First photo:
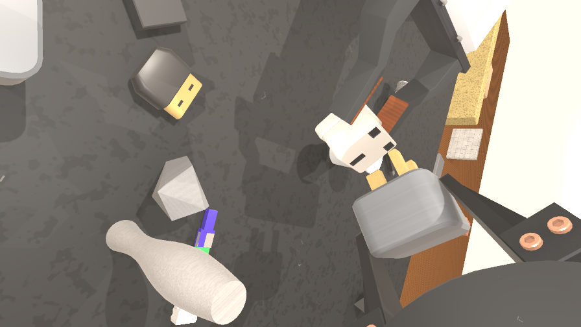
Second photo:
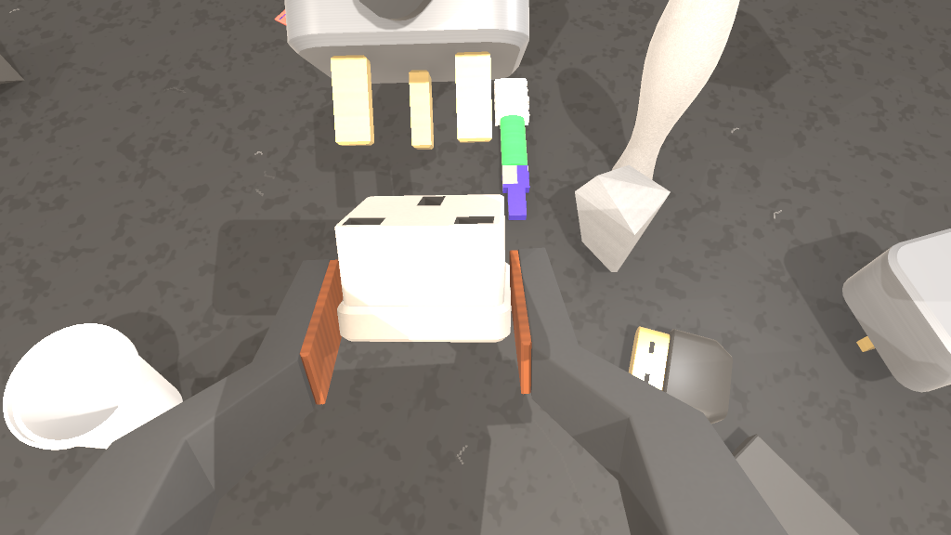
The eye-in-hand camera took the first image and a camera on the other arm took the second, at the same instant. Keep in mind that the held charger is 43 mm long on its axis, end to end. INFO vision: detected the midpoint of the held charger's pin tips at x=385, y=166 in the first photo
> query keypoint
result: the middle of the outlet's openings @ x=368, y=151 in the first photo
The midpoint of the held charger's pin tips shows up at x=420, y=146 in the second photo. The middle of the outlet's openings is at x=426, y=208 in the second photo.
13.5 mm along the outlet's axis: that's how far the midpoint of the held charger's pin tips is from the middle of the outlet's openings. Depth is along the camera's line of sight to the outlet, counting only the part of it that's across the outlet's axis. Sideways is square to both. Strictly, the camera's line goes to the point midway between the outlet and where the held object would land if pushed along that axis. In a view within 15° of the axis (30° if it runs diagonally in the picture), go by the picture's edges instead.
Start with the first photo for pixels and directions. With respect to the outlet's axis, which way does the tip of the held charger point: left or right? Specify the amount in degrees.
Right, 11 degrees

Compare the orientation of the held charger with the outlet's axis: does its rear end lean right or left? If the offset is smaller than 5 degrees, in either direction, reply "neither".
Left

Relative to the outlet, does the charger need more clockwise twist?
Yes.

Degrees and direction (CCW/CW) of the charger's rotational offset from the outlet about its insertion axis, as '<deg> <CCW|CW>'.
5 CCW

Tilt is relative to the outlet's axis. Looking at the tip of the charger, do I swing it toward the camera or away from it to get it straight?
Away

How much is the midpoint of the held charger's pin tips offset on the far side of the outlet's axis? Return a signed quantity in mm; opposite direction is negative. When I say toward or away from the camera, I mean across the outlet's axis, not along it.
0
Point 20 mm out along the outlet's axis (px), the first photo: x=388, y=178
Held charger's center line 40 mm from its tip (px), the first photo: x=420, y=238
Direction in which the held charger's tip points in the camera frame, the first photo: [-0.26, -0.83, 0.49]
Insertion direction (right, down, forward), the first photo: [-0.40, -0.73, 0.56]
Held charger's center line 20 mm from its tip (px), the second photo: x=415, y=42
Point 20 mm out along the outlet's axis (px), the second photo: x=420, y=111
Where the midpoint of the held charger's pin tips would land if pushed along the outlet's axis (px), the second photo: x=424, y=211
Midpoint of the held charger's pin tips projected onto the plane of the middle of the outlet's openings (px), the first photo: x=371, y=148

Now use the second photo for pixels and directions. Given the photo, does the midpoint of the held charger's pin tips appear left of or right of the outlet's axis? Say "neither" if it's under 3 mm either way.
neither
